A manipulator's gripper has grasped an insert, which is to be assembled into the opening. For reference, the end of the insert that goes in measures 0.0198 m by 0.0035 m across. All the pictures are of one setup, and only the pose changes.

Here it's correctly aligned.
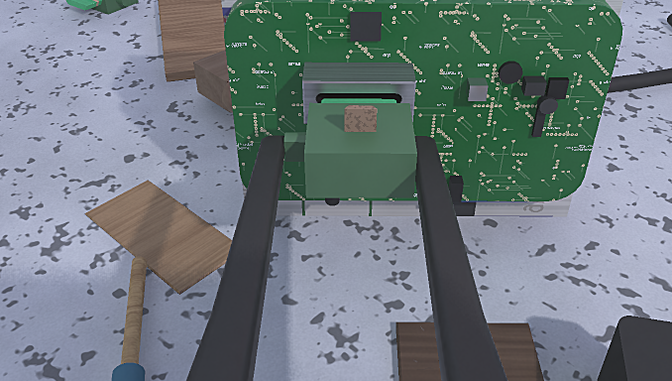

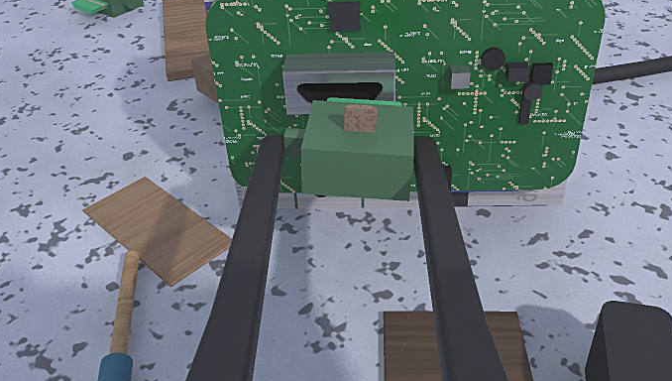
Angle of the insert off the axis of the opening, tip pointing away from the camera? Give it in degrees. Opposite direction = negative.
0
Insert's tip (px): (364, 105)
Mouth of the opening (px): (339, 93)
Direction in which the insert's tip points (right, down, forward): [0.07, -0.56, 0.83]
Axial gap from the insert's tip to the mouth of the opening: 2.1 mm

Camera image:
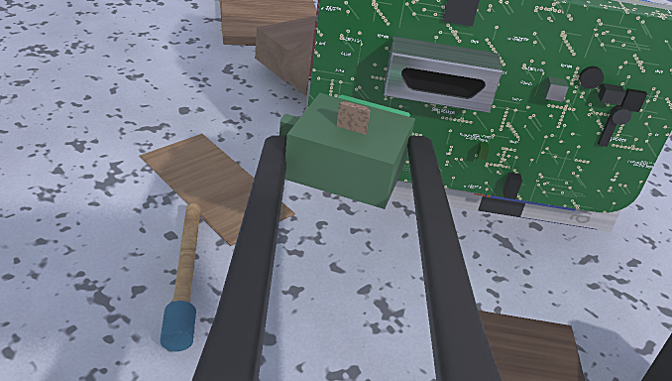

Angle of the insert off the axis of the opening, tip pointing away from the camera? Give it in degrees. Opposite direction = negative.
3
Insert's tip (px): (374, 109)
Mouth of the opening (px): (442, 84)
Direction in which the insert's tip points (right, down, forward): [0.30, -0.50, 0.82]
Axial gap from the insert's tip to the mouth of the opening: 7.2 mm

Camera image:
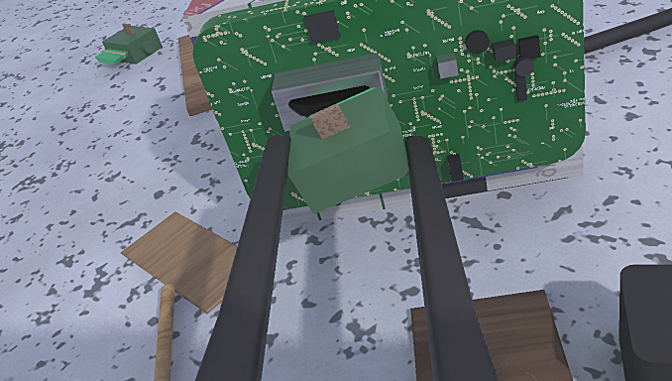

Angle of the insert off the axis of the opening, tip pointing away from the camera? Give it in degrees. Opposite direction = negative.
2
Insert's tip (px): (343, 106)
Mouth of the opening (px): (330, 102)
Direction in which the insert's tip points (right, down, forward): [-0.06, -0.54, 0.84]
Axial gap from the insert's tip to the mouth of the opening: 3.4 mm
